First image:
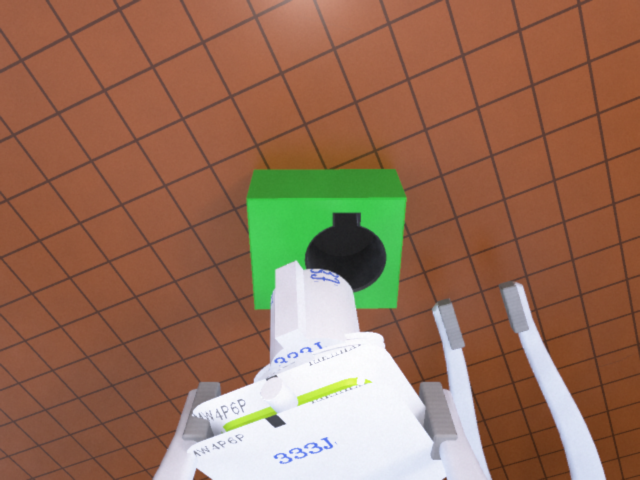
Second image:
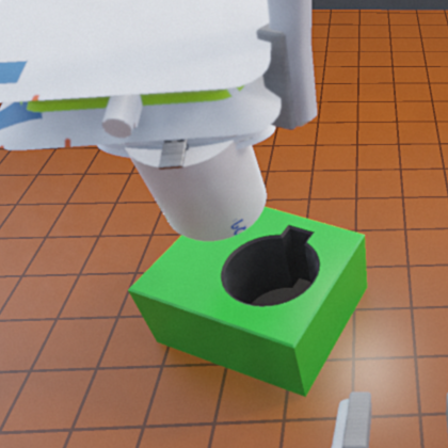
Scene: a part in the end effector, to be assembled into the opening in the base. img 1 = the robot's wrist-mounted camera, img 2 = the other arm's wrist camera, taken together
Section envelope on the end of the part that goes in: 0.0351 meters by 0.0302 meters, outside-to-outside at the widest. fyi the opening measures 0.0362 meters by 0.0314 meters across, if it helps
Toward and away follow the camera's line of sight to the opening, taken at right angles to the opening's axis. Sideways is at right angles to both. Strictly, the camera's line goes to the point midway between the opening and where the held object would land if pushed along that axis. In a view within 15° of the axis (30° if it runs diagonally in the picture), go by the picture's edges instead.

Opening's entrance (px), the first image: [345, 259]
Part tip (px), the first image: [312, 298]
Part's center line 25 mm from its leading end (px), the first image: [316, 352]
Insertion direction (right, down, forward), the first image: [-0.01, -0.49, 0.87]
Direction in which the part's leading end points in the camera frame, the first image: [-0.06, -0.62, 0.78]
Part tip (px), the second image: [217, 204]
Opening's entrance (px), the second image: [271, 268]
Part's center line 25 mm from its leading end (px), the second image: [191, 145]
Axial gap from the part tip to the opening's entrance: 25.1 mm
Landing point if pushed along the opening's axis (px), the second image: [235, 259]
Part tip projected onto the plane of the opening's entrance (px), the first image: [312, 262]
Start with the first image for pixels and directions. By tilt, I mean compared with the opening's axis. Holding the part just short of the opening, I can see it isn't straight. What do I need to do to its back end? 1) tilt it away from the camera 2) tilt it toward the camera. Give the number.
2
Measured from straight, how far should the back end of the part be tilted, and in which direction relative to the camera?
9°, toward the camera
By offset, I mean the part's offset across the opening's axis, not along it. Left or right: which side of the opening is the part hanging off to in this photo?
left
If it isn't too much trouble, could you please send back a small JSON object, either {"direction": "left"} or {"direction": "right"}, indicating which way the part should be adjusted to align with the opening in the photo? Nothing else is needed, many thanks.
{"direction": "right"}
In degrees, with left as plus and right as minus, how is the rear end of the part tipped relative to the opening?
-2°
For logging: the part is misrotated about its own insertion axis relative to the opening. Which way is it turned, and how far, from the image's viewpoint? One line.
counterclockwise 28 degrees
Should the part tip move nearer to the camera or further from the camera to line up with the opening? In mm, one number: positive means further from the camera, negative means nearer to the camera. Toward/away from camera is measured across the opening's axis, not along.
-0.2
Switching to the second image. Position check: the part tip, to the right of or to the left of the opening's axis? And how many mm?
10.6 mm left
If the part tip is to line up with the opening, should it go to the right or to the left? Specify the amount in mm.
10.6 mm right
